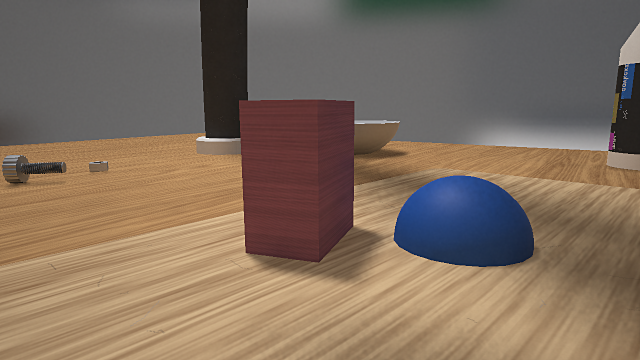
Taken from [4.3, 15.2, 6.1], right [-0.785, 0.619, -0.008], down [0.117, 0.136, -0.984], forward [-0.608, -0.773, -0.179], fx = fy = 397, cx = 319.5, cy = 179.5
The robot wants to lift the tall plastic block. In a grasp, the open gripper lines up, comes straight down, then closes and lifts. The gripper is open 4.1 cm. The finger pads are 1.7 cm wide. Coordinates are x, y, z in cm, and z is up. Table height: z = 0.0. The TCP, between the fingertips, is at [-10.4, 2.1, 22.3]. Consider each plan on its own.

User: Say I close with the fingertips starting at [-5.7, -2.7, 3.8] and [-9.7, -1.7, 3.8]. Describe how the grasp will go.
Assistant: It slips out as the fingers close.

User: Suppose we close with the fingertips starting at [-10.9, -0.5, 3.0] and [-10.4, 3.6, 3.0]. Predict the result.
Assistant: The fingers miss it, and close on air.

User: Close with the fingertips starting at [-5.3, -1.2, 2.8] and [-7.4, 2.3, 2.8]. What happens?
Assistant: It's held firmly, and lifts cleanly.

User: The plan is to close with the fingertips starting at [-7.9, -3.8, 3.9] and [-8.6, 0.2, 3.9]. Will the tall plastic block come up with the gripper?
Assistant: No

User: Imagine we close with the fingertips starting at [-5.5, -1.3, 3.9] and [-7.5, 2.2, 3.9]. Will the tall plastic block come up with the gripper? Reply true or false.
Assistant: true

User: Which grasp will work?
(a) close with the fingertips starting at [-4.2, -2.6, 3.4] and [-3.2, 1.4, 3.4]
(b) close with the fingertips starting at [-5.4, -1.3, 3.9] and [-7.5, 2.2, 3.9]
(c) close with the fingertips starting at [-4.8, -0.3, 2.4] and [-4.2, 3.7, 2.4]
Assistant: (b)

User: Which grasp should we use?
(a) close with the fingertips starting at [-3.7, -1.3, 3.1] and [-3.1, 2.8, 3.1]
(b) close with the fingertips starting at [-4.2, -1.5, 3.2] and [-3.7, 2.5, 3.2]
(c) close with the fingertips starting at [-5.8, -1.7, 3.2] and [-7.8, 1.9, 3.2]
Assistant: (c)
